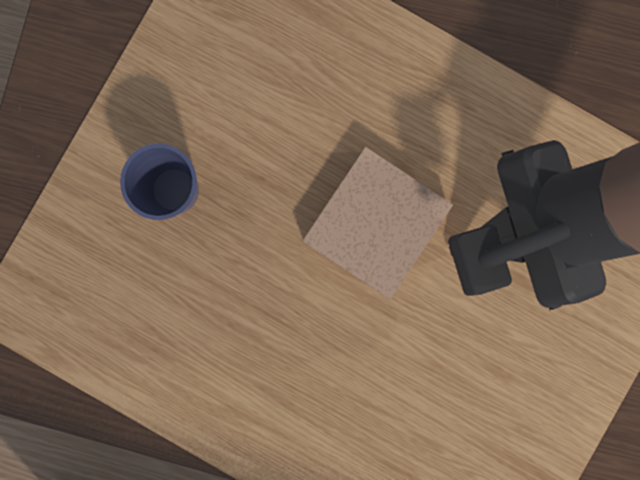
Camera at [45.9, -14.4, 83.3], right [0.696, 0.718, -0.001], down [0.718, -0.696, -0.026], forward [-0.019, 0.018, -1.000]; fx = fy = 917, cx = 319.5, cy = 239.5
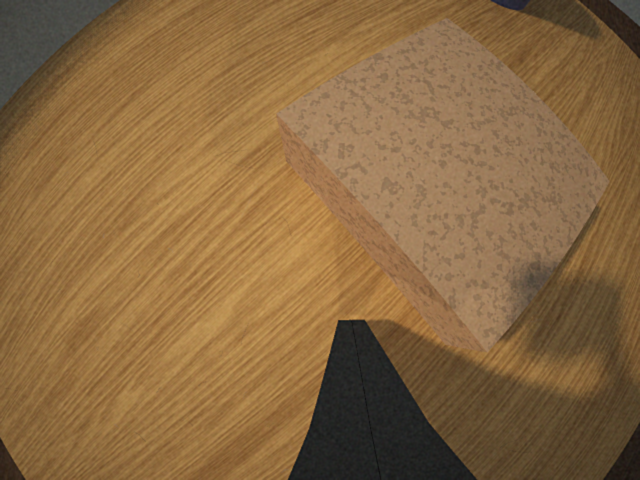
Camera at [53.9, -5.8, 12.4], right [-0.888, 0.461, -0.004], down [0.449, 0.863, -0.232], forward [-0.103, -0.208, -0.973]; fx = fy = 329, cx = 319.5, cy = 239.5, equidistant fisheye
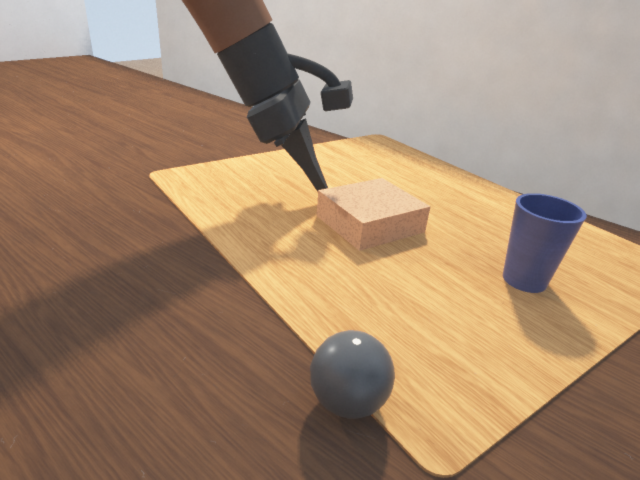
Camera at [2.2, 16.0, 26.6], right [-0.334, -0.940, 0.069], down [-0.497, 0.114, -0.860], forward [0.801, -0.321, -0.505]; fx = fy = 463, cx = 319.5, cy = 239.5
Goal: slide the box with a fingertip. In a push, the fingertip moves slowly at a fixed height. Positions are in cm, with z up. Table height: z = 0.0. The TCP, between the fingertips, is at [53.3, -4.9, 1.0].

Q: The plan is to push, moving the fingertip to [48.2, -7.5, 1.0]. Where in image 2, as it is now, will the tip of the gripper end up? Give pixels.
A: [434, 205]

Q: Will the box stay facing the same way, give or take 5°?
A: Yes
